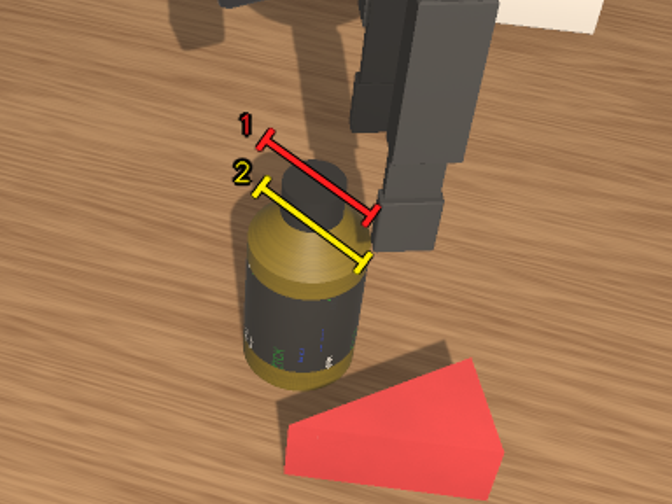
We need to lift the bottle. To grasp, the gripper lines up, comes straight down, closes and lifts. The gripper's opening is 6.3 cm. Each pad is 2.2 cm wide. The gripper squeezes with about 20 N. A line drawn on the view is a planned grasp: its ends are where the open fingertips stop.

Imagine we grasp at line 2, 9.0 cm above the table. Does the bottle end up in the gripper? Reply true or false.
true
